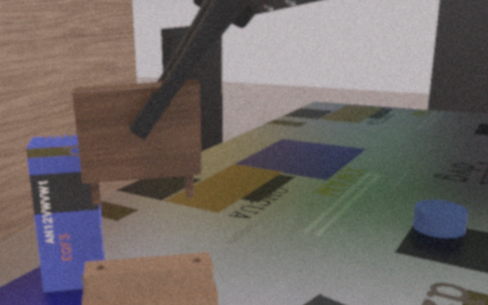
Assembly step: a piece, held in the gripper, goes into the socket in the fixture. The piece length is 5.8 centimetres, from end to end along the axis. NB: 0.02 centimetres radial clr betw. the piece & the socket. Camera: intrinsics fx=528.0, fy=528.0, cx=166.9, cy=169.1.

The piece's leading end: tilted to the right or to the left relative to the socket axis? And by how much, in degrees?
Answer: 0 degrees
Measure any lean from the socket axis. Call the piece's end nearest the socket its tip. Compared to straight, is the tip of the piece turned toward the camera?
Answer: No
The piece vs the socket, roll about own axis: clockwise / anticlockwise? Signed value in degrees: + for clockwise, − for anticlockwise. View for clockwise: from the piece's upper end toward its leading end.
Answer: 0
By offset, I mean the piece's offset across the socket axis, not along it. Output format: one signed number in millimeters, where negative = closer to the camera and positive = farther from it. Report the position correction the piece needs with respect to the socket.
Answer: -17.3
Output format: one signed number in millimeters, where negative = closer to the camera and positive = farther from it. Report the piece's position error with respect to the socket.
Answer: 17.3
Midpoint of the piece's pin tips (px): (143, 200)
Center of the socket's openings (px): (148, 263)
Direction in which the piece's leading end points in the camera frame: [0.04, 0.92, 0.39]
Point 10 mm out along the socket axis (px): (147, 245)
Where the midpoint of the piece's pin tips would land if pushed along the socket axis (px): (146, 248)
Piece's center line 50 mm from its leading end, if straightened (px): (138, 101)
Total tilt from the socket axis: 6 degrees
